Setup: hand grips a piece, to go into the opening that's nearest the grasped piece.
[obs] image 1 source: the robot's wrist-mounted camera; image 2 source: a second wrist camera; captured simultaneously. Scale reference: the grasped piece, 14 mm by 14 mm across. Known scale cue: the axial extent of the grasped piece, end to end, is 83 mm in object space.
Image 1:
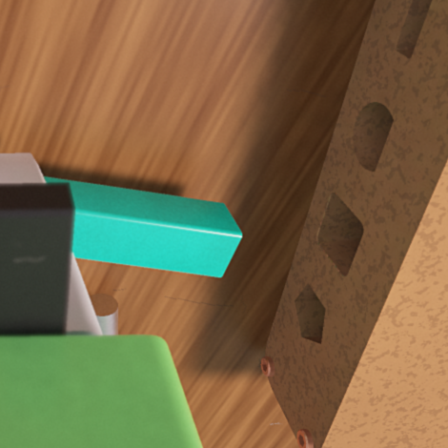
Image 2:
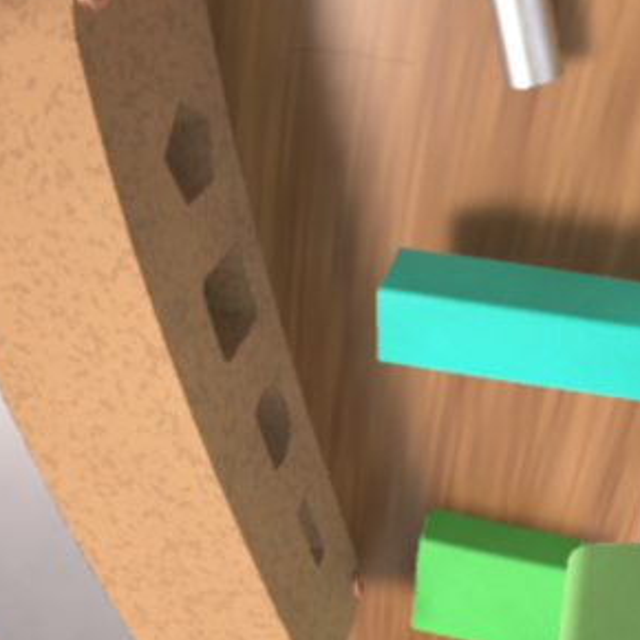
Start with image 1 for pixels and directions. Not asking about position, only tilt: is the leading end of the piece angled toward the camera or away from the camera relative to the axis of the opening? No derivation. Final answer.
Away
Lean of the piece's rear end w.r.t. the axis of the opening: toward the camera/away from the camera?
Toward
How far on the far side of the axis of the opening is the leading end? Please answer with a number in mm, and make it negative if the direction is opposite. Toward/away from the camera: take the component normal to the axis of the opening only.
-1
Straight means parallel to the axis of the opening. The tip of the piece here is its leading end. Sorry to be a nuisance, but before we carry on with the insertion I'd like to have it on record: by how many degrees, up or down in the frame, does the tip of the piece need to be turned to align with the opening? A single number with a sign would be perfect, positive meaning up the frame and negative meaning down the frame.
+9°
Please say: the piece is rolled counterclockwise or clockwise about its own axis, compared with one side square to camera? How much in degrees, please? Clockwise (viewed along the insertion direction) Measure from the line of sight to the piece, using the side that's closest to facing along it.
Clockwise, 34°
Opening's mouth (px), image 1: (338, 234)
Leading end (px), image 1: (221, 239)
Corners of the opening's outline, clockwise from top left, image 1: (332, 190), (365, 227), (345, 279), (315, 239)
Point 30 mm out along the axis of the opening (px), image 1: (218, 236)
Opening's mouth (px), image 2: (232, 301)
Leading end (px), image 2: (389, 302)
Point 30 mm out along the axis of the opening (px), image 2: (394, 297)
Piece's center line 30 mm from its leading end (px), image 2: (572, 330)
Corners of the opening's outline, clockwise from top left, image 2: (238, 238), (260, 315), (227, 367), (200, 285)
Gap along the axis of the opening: 30 mm
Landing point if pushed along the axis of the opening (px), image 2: (228, 306)
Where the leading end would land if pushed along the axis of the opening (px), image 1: (341, 237)
